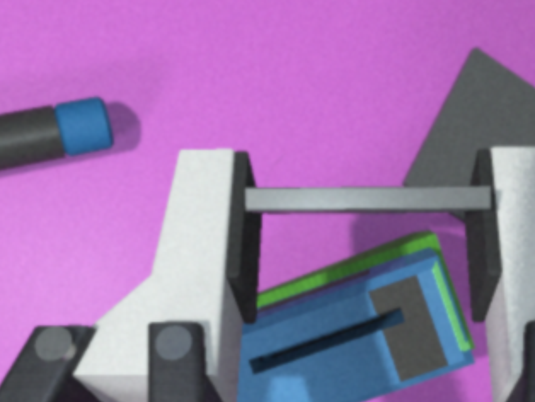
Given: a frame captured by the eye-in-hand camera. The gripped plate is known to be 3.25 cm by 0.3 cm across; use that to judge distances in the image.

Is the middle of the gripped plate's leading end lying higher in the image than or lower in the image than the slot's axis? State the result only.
Higher
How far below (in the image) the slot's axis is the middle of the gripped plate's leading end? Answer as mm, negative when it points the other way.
-27.9
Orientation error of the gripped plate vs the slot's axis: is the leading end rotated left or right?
Left
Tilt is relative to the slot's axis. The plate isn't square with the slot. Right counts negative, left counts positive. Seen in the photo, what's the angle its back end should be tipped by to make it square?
3°
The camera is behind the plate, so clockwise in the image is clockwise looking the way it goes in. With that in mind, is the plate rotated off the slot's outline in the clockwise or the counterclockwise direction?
It's rotated off in the clockwise direction.
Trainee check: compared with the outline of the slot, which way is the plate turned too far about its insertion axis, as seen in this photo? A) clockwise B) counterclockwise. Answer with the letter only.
A
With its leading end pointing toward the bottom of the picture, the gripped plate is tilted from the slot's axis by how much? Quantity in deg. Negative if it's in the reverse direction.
3
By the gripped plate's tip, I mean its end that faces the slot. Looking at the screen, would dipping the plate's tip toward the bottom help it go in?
No
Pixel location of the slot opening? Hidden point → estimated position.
[326, 341]
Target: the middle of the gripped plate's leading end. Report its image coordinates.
[356, 205]
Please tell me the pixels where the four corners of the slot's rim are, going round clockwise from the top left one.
[247, 360], [400, 306], [405, 321], [253, 375]
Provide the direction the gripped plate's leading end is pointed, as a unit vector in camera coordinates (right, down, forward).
[-0.04, -0.02, 1.00]
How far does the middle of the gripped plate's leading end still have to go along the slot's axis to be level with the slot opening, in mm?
Can't tell exactly when looking along the axis: probably 8 to 25 mm. A look from the side would help.
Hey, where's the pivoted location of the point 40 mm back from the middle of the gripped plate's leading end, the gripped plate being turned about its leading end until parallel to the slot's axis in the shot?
[354, 215]
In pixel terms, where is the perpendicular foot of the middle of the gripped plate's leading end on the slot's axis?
[323, 354]
